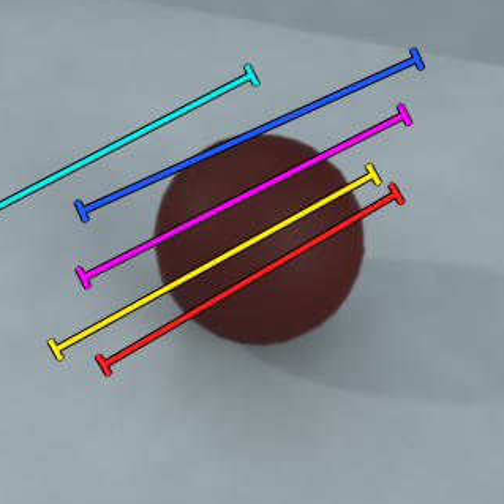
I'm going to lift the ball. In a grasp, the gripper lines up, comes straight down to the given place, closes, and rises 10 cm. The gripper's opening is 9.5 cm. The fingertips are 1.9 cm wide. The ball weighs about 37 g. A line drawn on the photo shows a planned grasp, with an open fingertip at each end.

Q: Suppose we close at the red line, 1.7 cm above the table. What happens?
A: It's held firmly, and lifts cleanly.
